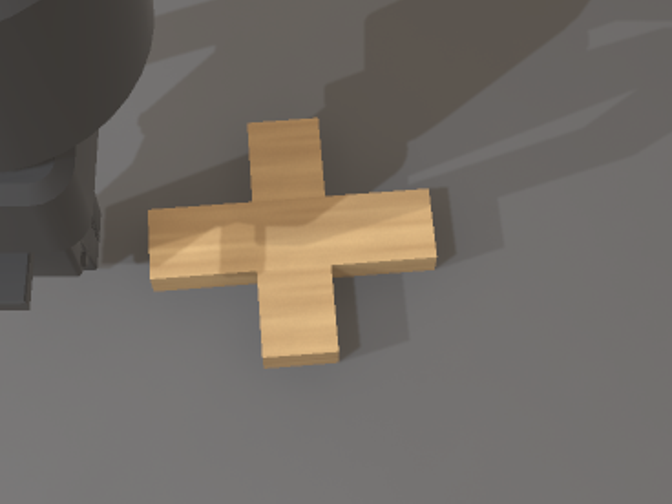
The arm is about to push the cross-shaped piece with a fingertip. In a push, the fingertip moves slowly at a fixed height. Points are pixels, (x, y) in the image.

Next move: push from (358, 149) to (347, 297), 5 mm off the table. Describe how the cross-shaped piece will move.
It slides, and turns clockwise by about 40° (seen from above).
